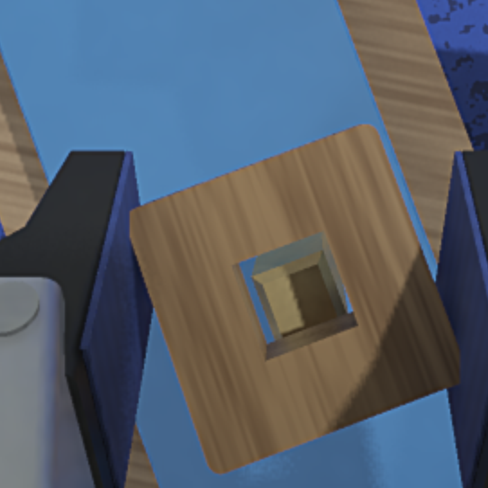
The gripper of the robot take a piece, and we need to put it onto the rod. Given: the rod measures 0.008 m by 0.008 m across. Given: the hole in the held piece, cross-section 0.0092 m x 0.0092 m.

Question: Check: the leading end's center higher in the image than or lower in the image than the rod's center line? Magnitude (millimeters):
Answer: Higher, 2.6 mm
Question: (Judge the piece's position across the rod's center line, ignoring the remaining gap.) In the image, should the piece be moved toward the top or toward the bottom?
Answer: Bottom
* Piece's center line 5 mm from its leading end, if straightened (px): (294, 296)
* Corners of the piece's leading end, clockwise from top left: (134, 207), (368, 120), (457, 360), (218, 451)
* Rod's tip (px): (300, 302)
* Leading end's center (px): (294, 283)
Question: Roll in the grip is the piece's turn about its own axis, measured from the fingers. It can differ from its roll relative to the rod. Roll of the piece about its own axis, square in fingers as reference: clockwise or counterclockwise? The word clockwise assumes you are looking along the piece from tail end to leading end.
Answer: Counterclockwise
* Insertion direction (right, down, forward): [0.01, 0.03, 1.00]
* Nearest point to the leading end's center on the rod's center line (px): (300, 309)
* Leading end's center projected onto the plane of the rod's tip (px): (294, 276)
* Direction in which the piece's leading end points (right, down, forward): [0.00, 0.10, 0.99]
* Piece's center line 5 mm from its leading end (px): (294, 292)
